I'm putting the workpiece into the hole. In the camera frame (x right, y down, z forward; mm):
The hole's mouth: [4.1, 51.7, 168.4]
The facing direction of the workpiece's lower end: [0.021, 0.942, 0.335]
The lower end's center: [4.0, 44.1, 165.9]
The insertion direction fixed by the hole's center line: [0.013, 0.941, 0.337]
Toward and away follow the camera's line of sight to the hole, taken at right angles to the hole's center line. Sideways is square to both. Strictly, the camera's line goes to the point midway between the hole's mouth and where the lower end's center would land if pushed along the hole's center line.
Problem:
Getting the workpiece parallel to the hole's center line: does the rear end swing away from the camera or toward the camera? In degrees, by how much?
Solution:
0.1° toward

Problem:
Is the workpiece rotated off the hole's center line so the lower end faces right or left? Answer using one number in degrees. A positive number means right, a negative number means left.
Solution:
0.5

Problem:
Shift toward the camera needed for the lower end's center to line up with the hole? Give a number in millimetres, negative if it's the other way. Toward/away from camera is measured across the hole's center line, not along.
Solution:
0.2
